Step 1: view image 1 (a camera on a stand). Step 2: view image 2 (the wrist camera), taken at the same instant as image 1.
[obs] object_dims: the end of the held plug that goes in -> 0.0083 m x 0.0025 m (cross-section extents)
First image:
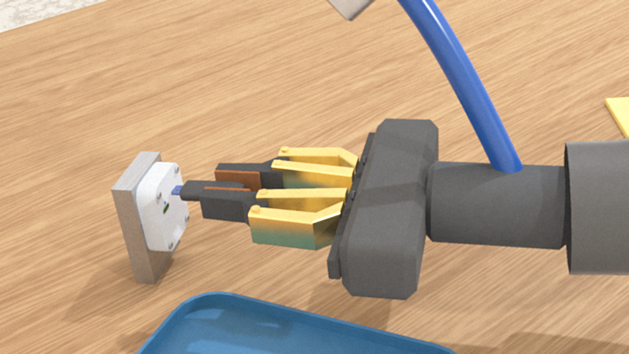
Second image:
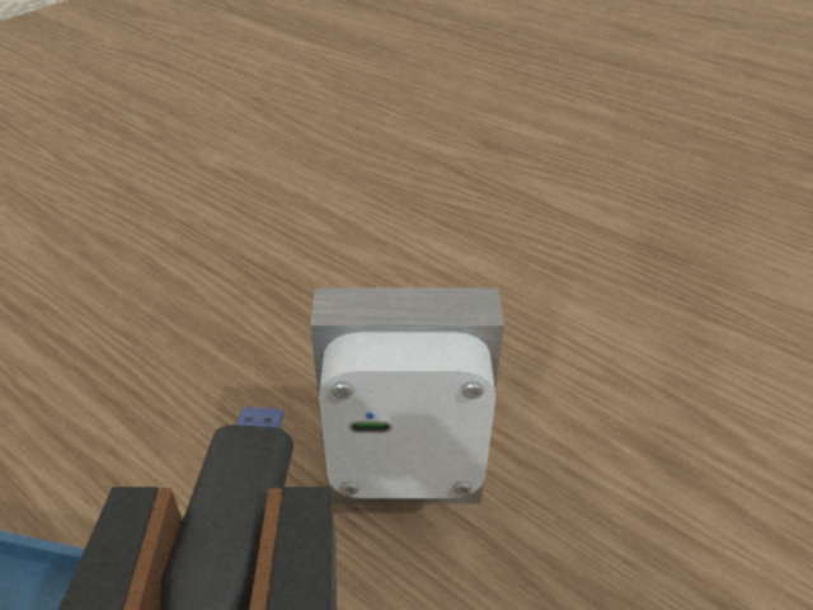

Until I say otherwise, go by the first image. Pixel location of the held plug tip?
x=174, y=190
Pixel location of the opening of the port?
x=166, y=208
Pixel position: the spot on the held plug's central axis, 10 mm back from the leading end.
x=189, y=190
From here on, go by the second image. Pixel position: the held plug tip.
x=262, y=411
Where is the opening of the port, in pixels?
x=370, y=427
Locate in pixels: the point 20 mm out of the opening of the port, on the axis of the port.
x=367, y=501
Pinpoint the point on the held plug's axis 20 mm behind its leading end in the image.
x=236, y=497
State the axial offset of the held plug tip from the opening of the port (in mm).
18.2 mm
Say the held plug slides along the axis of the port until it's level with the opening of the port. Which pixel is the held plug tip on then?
x=274, y=344
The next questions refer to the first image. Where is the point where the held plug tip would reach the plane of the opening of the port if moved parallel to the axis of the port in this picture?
x=144, y=188
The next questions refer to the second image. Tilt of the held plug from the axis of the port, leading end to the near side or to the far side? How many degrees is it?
far side, 3.4 deg
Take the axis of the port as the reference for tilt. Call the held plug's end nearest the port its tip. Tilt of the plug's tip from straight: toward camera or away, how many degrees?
Away, 3.4°
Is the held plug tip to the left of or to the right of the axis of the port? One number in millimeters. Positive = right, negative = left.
-22.8
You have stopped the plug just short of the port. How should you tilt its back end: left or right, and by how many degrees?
Right, 4.4°
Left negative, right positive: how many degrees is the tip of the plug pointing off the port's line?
4.4°
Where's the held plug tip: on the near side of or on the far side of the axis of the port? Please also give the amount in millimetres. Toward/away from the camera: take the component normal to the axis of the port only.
near side, 24.4 mm
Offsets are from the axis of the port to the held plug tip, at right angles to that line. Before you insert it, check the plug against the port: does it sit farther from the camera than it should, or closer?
Closer
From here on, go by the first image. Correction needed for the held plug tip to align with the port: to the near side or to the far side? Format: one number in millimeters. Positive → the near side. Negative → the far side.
-31.5
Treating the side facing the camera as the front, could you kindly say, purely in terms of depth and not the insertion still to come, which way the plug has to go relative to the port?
Toward the back
